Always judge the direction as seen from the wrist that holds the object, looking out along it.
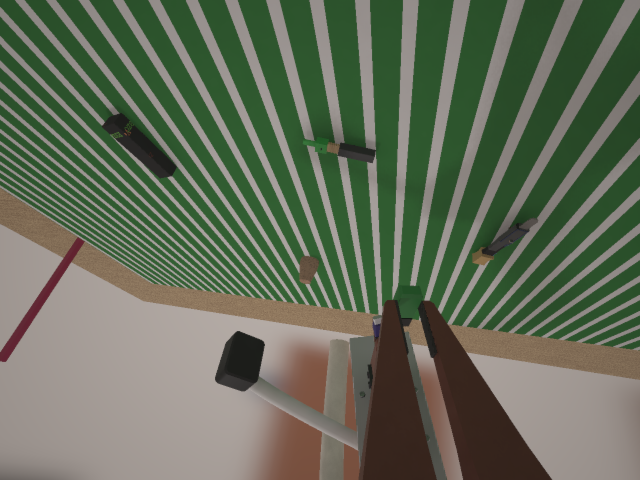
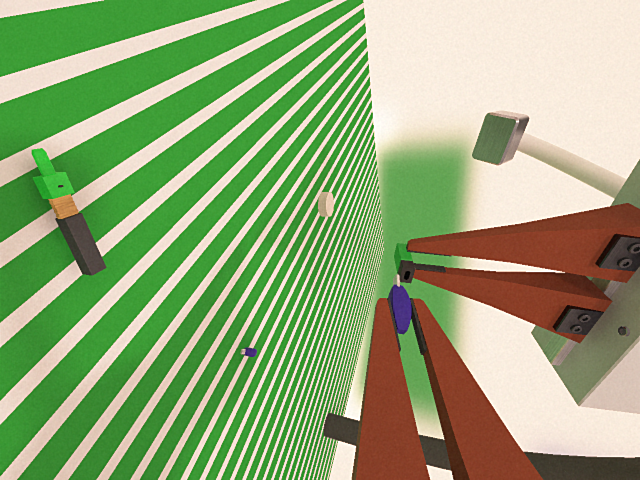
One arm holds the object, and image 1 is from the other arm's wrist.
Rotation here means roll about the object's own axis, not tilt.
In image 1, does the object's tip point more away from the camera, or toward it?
toward
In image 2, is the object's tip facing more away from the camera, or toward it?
away
